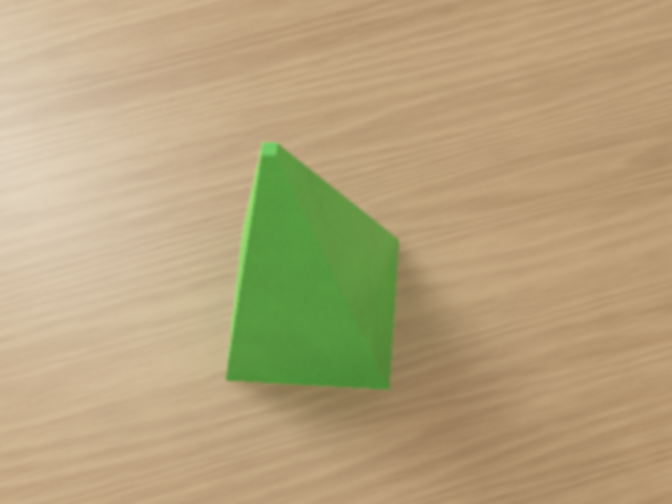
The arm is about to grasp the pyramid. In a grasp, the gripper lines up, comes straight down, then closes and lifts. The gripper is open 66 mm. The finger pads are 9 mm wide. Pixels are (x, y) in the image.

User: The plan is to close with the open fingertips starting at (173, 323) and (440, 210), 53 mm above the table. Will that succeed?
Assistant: No.
